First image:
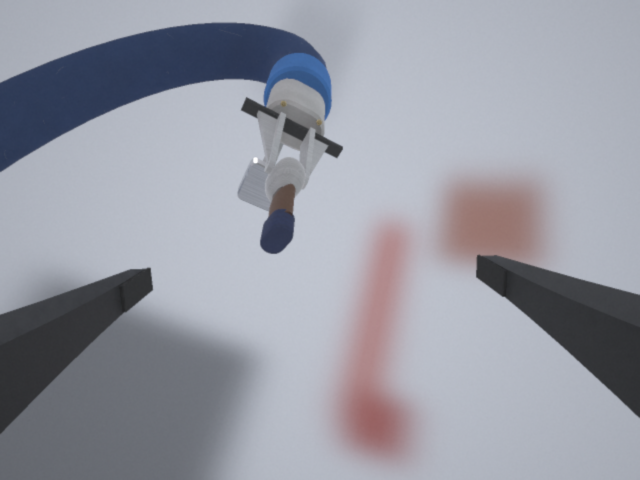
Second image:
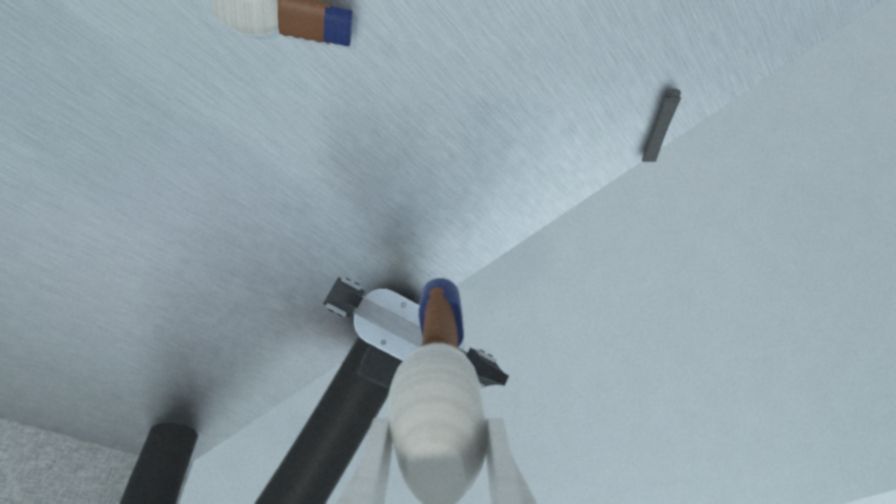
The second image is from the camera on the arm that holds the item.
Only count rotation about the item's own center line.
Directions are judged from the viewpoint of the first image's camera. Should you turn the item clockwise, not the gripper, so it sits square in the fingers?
no
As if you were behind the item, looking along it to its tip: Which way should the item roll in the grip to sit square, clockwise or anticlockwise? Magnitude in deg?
clockwise, 9 deg
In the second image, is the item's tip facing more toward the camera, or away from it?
away
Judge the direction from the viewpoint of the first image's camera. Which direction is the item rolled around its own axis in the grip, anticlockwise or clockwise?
clockwise
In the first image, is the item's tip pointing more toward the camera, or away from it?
toward
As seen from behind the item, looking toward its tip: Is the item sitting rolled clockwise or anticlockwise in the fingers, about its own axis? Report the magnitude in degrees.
anticlockwise, 9 deg
